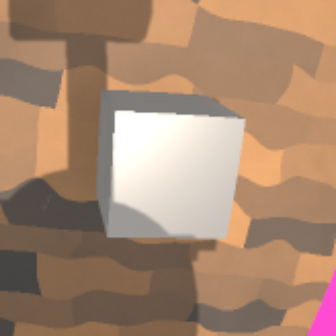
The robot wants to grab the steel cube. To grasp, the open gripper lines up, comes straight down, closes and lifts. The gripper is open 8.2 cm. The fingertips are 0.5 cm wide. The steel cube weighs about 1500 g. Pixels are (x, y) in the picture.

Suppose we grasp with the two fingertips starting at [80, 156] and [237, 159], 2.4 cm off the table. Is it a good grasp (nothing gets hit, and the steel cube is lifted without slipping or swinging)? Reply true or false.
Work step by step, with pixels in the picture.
Way in: clear.
The fingers overlap it by 3.3 cm from their tips.
Width at the pads: 5.7 cm
Once gripped, the pads press on it head-on.
Weight: about 1500 g
Center of mass: [161, 159], 0.1 cm horizontally from the middle of where it's gripped
The pads can hold that.
Answer: true
